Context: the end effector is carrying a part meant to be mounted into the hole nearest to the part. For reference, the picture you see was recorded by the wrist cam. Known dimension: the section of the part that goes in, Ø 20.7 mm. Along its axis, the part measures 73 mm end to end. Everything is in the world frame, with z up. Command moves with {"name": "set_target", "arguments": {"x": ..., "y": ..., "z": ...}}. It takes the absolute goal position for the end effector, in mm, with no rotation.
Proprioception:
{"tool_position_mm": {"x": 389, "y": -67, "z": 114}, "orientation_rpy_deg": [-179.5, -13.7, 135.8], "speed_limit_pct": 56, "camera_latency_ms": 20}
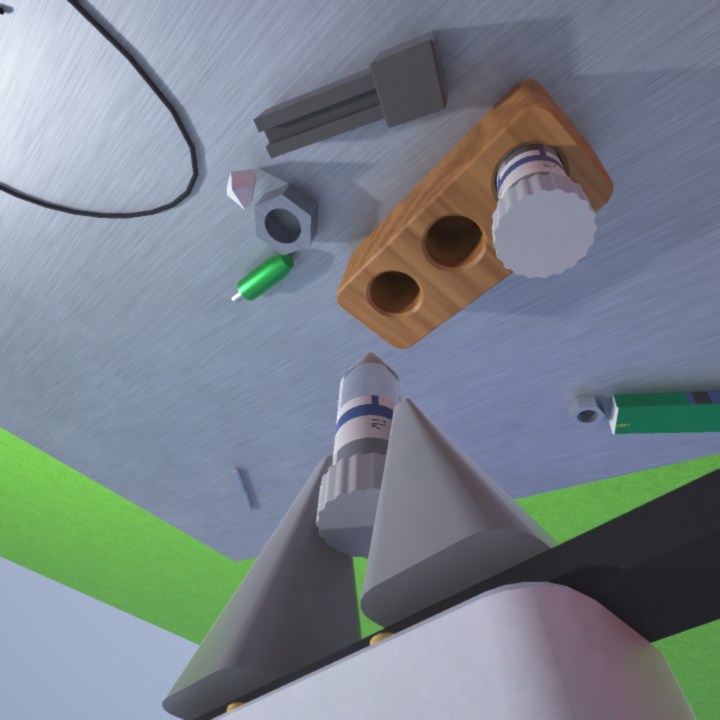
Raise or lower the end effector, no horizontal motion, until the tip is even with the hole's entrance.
{"name": "set_target", "arguments": {"x": 389, "y": -67, "z": 76}}

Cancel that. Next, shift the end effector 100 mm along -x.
{"name": "set_target", "arguments": {"x": 289, "y": -67, "z": 114}}
